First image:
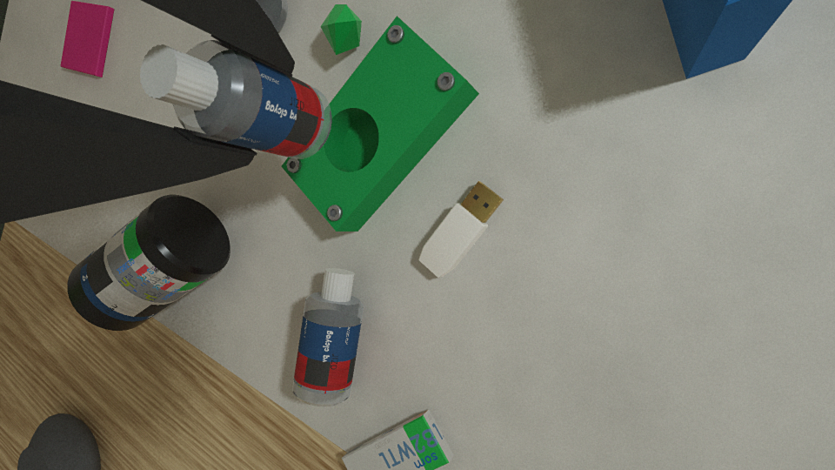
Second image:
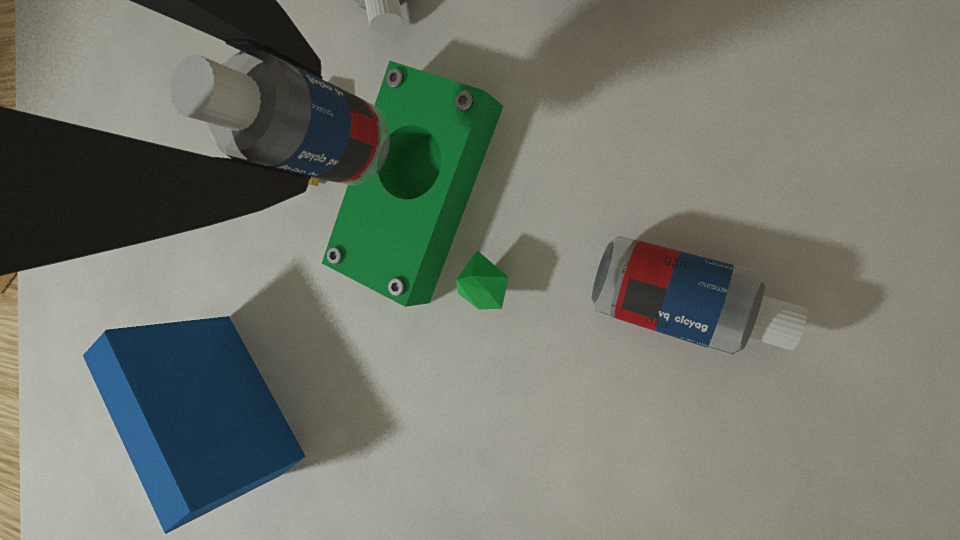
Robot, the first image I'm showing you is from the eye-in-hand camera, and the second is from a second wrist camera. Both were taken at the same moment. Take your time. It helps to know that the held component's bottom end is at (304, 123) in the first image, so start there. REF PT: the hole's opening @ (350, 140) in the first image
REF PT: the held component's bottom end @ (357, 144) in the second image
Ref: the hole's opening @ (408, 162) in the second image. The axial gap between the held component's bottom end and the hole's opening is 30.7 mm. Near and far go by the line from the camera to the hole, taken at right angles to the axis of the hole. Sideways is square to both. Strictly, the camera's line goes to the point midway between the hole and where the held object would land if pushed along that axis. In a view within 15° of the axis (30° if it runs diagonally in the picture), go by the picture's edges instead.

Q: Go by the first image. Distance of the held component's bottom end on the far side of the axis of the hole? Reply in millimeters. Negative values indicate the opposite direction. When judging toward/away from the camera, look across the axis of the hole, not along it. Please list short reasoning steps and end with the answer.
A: The first image: leading end at (304, 123), hole at (350, 140)
The second image: leading end at (357, 144), hole at (408, 162)
Let g be the gap along the axis, d the offset away from the first image's camera, and s the offset downward in the first image
s ≈ 0.0 mm
In the first image it looks 17.0 mm out along the axis: 0.54 g + 0.84 d = 17.0
In the second image it looks 16.0 mm out along the axis: 0.53 g - 0.78 d + 0.32 s = 16.0
Solving: g = 30.8 mm, d = 0.4 mm
So: 0.4
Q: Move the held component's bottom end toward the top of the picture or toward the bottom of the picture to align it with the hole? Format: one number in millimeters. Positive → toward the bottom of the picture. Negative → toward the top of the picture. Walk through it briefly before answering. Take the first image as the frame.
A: Leading end at (304, 123), hole at (350, 140)
Gap along the axis ≈ 30.7 mm
Pushed straight in, it lands at (349, 139)
Its miss has a component of 0.1 px toward the top of the picture
Scale that way ≈ 2.44 px/mm
Offset = 0.1 / 2.44 = 0.0 mm
So: 0.0
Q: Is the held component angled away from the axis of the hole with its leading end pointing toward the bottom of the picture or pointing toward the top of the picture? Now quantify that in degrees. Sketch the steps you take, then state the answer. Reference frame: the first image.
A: Leading end at (304, 123)
50 mm back along its center line: (181, 79)
If it were straight, that would be at (181, 80)
The difference has a component of 0.4 px toward the top of the picture
At about 4.05 px/mm, that's 0.4 / 4.05 = 0.1 mm
Its back end leans asin(0.1 / 50) = 0° that way
So: 0°
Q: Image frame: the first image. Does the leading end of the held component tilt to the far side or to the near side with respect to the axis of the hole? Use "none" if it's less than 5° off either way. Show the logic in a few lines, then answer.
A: If it were straight, the held component would be seen about 39° from end-on
It's seen about 39° from end-on
Its back end leans 39 - 39 = 0°
So: none
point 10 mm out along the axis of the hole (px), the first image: (337, 135)
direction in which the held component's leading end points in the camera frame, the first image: [0.38, -0.01, 0.92]
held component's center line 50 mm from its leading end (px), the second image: (218, 95)
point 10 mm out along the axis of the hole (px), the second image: (393, 157)
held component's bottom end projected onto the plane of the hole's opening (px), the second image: (409, 162)
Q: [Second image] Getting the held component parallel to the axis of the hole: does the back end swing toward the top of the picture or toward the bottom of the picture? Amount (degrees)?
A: 0°
